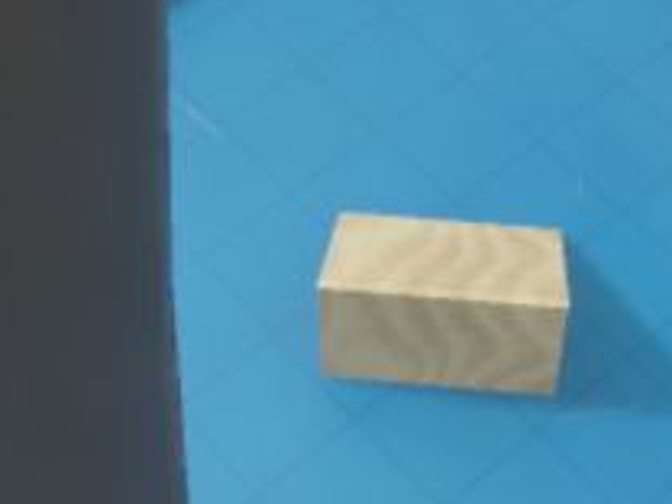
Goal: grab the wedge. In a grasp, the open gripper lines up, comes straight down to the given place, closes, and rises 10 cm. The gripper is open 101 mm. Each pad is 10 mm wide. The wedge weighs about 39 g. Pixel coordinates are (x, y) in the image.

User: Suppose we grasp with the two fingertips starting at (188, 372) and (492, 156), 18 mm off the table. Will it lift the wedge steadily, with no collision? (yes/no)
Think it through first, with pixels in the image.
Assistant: Way in: clear.
The fingers overlap it by 14 mm from their tips.
They meet a corner or a slope.
That's too steep for friction to hold.
Answer: no
